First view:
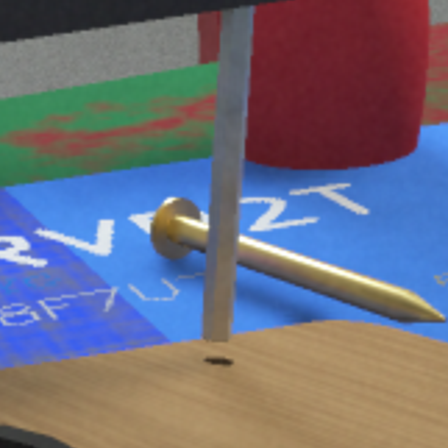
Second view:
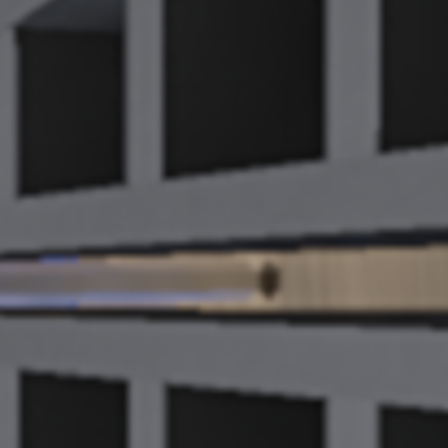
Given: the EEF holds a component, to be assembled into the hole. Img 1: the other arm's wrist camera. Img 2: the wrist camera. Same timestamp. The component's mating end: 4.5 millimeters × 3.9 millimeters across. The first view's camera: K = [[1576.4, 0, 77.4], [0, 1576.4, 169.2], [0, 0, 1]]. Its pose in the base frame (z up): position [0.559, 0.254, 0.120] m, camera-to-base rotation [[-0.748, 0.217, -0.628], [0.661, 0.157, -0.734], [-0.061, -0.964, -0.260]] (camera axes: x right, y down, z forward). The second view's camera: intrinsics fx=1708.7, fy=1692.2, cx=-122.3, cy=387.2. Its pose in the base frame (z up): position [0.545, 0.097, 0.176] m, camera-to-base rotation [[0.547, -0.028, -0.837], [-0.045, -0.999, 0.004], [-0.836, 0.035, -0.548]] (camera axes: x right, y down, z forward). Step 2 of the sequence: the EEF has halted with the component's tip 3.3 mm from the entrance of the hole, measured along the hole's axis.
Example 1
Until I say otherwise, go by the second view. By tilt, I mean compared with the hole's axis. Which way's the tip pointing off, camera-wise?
Away from the camera.
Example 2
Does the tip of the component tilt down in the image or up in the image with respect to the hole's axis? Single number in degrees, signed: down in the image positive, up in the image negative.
0
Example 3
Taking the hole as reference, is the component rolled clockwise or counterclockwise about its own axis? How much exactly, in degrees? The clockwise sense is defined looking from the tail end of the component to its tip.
Unclear from this view: probably between 25° clockwise and 3° counterclockwise. I'd look again from closer, or from another side.
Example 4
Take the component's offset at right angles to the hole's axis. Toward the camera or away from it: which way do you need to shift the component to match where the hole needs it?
Away
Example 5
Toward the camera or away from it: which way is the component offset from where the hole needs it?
Toward
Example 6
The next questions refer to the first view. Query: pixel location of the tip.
(216,339)
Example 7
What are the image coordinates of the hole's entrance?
(218,361)
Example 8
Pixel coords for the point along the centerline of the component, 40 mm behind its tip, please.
(235,55)
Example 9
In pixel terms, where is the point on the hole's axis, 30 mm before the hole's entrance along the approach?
(238,150)
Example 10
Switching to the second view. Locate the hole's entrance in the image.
(268,280)
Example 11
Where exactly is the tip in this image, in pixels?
(248,281)
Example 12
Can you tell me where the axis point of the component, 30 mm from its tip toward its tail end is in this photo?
(10,284)
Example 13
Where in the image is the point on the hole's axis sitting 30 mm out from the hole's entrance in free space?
(28,284)
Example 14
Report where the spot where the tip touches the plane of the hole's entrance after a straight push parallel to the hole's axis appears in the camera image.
(273,280)
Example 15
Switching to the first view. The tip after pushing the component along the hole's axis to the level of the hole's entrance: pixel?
(214,361)
